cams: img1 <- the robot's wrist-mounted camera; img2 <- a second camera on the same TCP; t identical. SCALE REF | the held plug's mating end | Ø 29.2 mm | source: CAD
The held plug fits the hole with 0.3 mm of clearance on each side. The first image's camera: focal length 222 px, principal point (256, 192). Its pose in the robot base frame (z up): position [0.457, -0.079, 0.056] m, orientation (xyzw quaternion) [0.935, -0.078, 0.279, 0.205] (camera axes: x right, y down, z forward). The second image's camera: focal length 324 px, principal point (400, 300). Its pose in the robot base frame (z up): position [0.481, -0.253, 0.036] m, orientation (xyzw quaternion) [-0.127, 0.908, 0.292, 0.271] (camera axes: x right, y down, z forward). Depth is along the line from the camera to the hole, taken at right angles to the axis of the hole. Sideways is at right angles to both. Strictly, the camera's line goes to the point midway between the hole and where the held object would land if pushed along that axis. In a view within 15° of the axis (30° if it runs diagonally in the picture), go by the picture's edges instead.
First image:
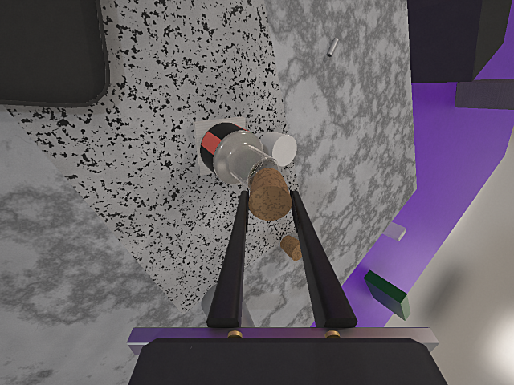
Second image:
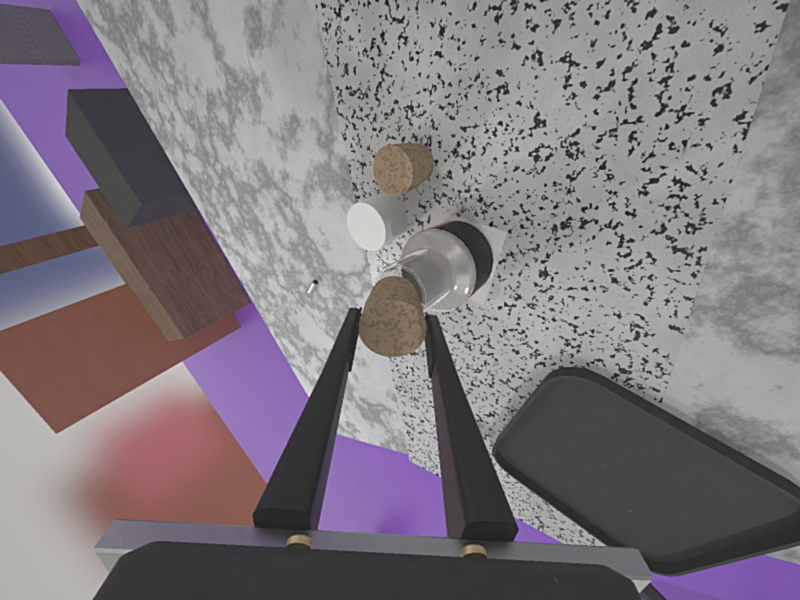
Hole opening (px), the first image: (264, 176)
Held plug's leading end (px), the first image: (268, 181)
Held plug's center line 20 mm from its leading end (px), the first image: (269, 194)
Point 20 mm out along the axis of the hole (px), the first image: (279, 186)
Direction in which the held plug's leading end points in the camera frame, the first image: [0.00, -0.56, 0.83]
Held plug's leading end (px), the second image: (393, 296)
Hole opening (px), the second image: (399, 293)
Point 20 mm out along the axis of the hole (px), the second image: (377, 306)
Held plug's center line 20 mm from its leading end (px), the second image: (393, 316)
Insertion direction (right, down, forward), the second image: [0.55, -0.35, 0.76]
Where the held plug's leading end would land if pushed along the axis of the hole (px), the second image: (400, 292)
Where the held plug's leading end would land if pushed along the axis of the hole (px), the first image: (263, 177)
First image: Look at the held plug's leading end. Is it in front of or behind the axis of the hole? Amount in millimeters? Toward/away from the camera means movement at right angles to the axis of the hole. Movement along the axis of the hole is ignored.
0 mm
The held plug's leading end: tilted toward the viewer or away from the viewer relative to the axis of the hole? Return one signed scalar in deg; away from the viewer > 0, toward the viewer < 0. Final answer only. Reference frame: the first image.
25
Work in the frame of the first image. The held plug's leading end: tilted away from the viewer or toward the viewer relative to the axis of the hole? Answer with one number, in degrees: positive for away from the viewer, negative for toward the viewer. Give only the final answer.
25
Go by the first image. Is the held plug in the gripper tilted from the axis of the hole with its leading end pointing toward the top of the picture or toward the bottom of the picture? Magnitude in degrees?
23 degrees up
